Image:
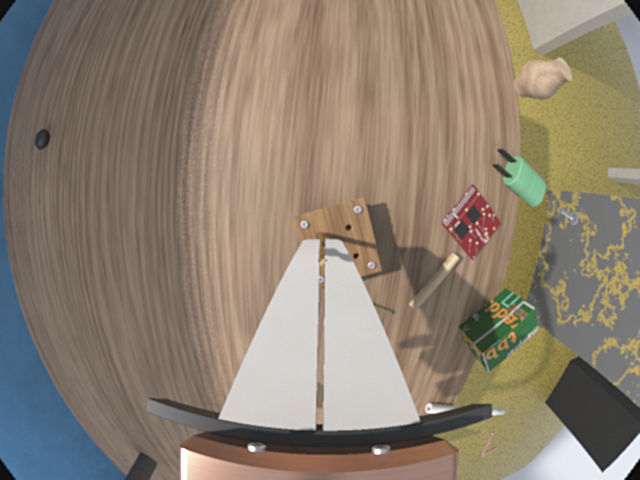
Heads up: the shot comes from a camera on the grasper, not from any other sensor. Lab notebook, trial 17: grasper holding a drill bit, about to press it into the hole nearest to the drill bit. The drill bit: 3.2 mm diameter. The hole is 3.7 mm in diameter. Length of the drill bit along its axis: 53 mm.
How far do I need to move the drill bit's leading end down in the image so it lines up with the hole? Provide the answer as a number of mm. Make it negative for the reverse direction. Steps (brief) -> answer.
Leading end at (321, 234), hole at (319, 235)
Gap along the axis ≈ 1.6 mm
Pushed straight in, it lands at (321, 234)
Its miss has a component of 1.8 px up in the image
Scale that way ≈ 1.77 px/mm
Offset = 1.8 / 1.77 = 1.0 mm
Answer: 1.0
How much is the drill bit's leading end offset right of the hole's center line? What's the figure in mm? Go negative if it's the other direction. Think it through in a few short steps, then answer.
Leading end at (321, 234), hole at (319, 235)
Gap along the axis ≈ 1.6 mm
Pushed straight in, it lands at (321, 234)
Its miss has a component of 2.4 px right
Scale that way ≈ 1.8 px/mm
Offset = 2.4 / 1.8 = 1.3 mm
Answer: 1.3
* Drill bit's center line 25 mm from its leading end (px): (322, 244)
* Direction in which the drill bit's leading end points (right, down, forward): [0.00, -0.20, 0.98]
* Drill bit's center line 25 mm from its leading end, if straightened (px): (321, 244)
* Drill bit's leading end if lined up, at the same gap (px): (319, 236)
